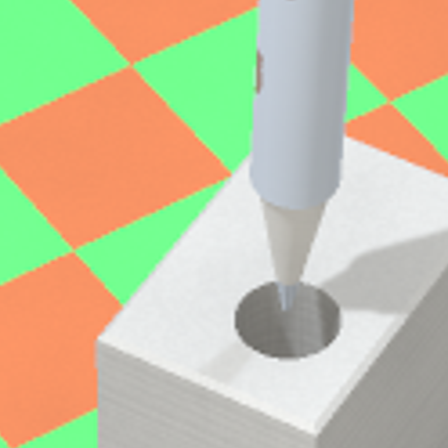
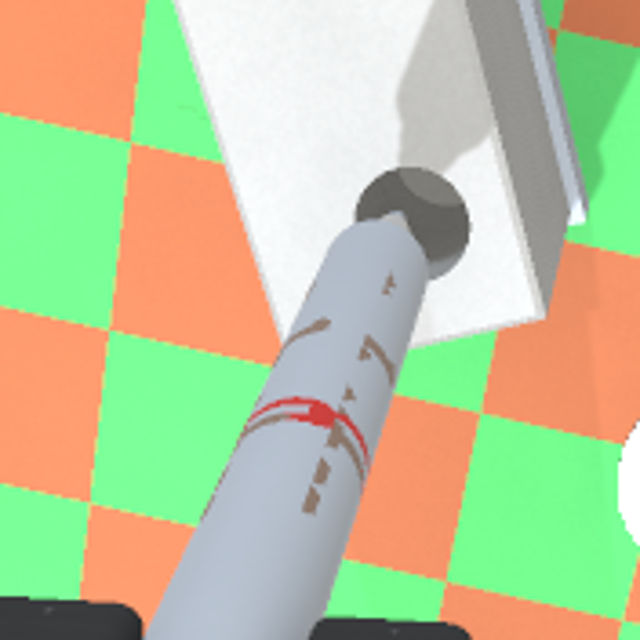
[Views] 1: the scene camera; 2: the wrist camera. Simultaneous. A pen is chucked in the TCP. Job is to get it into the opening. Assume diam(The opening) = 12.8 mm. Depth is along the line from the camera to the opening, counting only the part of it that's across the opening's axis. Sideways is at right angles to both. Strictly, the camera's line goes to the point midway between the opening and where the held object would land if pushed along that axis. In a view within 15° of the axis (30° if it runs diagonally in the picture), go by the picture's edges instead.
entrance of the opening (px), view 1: [287, 319]
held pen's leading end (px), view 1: [286, 307]
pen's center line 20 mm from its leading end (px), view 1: [294, 190]
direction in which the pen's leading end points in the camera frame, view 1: [0.01, 0.62, 0.79]
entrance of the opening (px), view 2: [412, 225]
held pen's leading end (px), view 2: [398, 214]
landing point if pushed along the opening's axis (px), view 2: [399, 214]
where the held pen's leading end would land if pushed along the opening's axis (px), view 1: [286, 308]
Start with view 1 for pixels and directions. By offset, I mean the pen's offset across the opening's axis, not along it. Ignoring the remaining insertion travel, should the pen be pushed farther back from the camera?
No.
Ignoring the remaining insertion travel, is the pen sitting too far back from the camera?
Yes.
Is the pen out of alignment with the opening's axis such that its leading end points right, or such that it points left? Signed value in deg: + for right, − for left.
-1
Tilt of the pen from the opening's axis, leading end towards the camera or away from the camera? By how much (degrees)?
1° away
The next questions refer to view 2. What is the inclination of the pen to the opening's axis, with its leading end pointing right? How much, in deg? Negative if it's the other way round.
-1
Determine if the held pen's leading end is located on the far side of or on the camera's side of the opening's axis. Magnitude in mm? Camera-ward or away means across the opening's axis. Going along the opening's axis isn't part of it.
0 mm
